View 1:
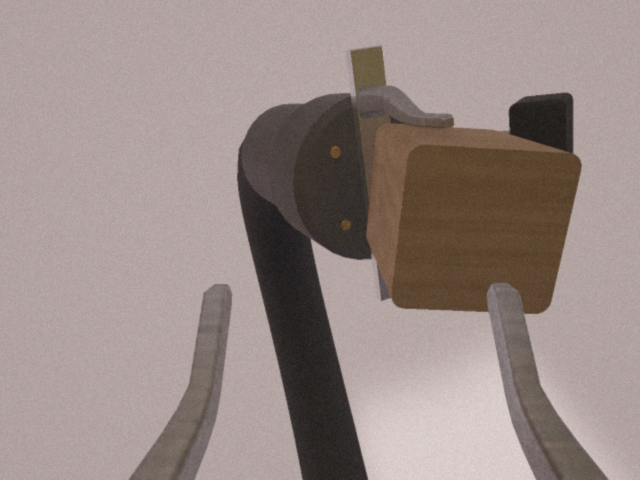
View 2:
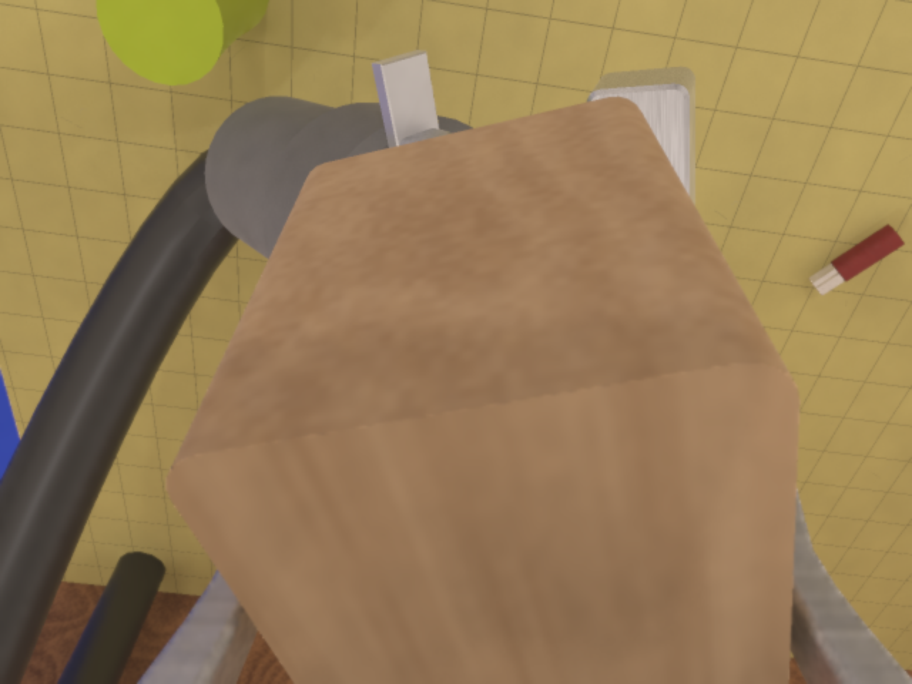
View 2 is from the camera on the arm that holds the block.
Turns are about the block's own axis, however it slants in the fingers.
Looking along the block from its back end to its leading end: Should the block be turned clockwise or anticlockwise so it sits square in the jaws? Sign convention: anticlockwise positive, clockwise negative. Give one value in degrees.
-12
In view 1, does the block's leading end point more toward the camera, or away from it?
toward
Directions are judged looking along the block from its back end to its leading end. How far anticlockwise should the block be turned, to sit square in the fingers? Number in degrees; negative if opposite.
-12
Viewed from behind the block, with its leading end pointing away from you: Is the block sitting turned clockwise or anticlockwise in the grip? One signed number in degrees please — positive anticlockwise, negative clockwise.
12
